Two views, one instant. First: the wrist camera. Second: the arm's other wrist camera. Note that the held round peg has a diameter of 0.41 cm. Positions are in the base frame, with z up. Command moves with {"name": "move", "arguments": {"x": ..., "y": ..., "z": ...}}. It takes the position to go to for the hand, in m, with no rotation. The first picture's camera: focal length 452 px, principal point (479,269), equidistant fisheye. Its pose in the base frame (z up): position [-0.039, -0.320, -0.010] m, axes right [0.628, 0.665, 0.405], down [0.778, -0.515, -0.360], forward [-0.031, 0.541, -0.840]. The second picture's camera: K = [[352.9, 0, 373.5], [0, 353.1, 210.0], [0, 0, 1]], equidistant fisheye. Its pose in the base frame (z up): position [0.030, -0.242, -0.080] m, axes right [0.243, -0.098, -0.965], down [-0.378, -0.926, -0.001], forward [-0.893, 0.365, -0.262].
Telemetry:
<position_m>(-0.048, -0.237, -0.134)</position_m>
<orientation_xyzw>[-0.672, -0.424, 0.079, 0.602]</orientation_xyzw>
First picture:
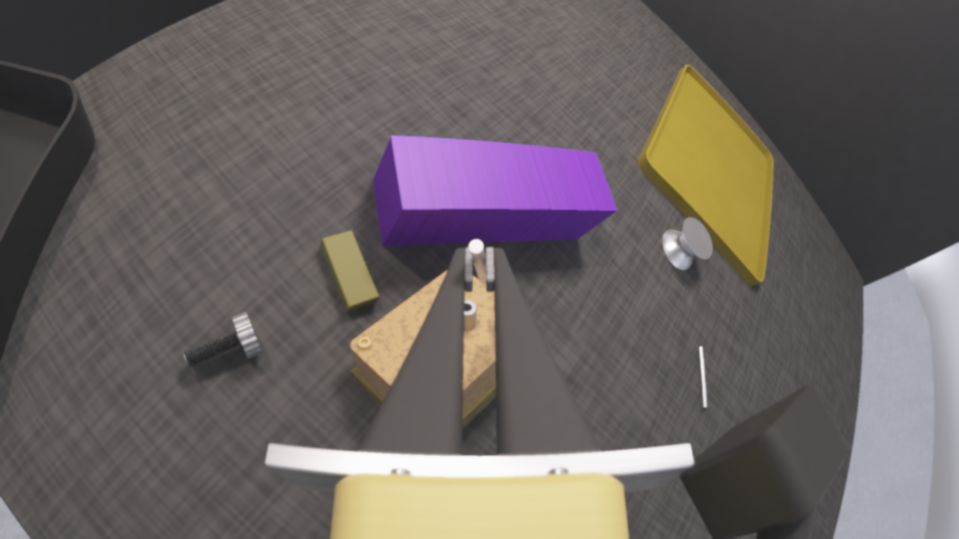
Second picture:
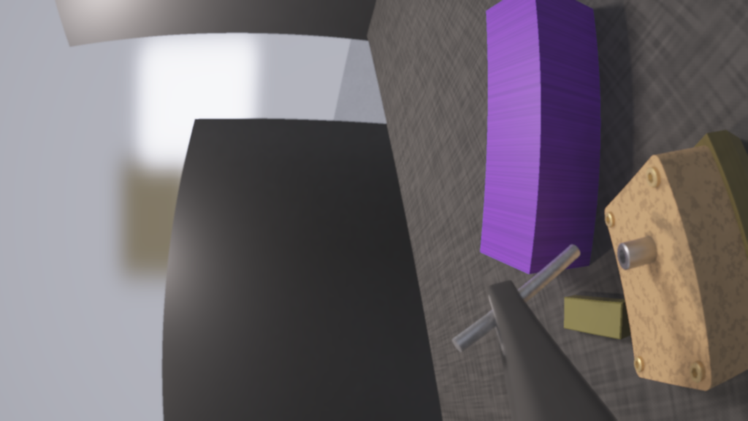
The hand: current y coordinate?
-0.237

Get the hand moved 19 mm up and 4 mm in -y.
{"name": "move", "arguments": {"x": -0.048, "y": -0.241, "z": -0.115}}

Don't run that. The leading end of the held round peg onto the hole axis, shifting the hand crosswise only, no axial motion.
{"name": "move", "arguments": {"x": -0.052, "y": -0.242, "z": -0.136}}
